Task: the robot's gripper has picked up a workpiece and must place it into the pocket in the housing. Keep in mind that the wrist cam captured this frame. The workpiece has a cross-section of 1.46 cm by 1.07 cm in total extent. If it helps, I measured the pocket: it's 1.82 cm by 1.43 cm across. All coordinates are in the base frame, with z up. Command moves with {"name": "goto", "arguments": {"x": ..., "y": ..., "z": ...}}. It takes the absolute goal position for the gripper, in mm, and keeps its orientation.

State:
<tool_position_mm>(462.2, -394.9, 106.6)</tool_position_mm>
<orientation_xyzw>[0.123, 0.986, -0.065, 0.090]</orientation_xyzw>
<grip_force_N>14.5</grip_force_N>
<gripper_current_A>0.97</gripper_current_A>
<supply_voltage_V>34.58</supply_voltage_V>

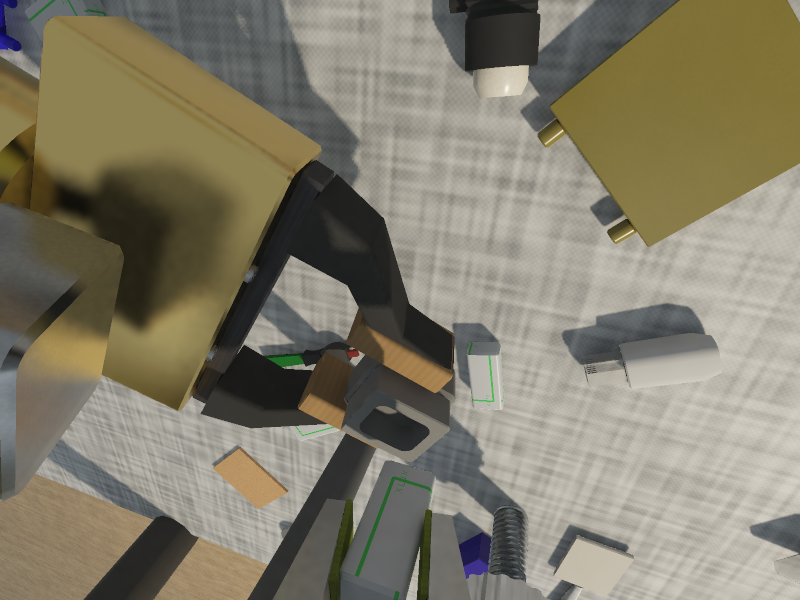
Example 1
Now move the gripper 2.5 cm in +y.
{"name": "goto", "arguments": {"x": 462.2, "y": -369.9, "z": 106.6}}
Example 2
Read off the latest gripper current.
0.97 A
